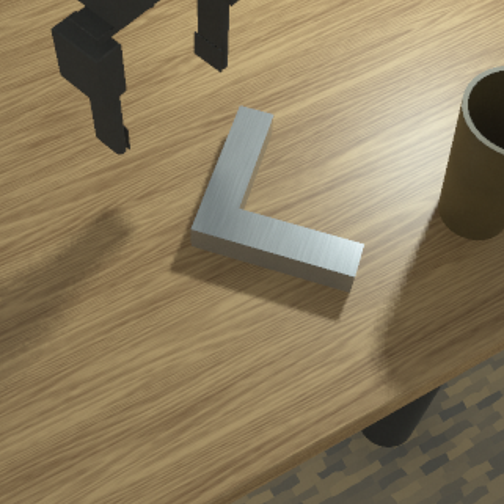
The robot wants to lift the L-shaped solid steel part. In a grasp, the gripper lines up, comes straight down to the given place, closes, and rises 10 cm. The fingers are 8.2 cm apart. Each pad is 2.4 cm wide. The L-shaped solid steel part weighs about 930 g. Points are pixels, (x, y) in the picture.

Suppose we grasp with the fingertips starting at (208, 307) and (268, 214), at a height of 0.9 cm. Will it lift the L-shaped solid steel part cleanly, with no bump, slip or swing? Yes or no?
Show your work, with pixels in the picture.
Way in: clear.
The fingers overlap it by 1.4 cm from their tips.
Width at the pads: 2.6 cm
Once gripped, the pads press on it head-on.
Weight: about 930 g
Center of mass: (259, 209), 2.5 cm horizontally from the middle of where it's gripped
The pads can hold that.
Answer: Yes
